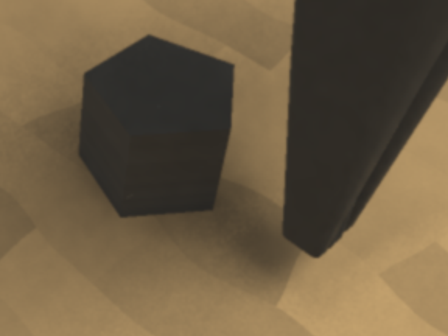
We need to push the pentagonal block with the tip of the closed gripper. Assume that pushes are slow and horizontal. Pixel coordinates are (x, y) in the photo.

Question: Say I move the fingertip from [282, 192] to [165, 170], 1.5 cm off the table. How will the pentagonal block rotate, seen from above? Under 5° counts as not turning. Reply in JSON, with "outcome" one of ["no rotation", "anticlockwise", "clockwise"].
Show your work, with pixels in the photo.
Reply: In the photo, it goes mostly left.
The center of mass is at [159, 127].
The push's line passes below the center of mass.
Pushing left, below the center of mass, turns it clockwise.
Answer: {"outcome": "clockwise"}
